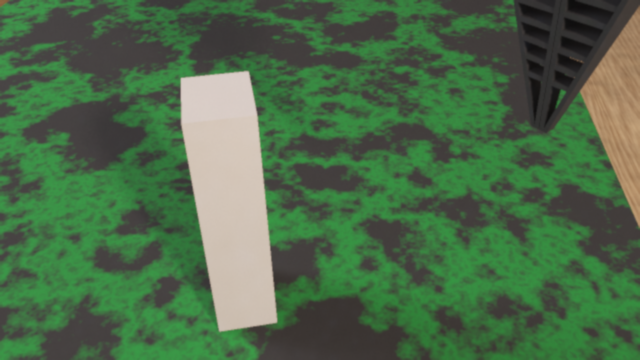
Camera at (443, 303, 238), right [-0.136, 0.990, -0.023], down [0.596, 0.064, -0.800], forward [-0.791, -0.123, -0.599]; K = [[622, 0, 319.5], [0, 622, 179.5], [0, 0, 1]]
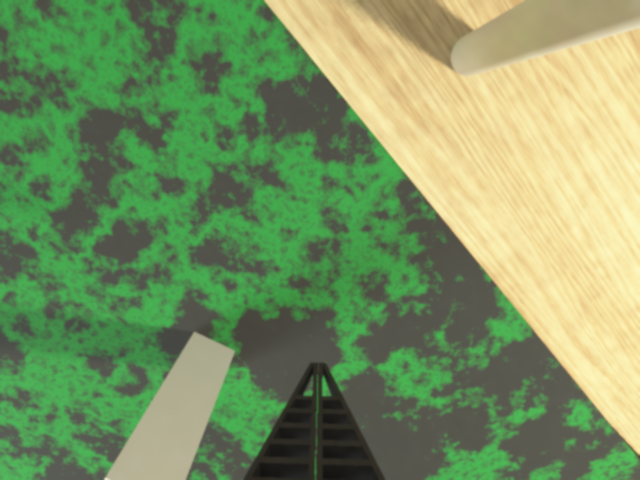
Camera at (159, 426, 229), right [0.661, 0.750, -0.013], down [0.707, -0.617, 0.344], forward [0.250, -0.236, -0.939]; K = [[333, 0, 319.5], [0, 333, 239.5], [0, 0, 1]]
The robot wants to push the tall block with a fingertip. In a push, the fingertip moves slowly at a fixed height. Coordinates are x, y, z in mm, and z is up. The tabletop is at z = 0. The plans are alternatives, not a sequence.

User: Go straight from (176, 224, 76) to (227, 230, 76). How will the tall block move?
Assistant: It starts to tip over.

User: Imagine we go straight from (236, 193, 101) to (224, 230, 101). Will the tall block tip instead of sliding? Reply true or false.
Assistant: true
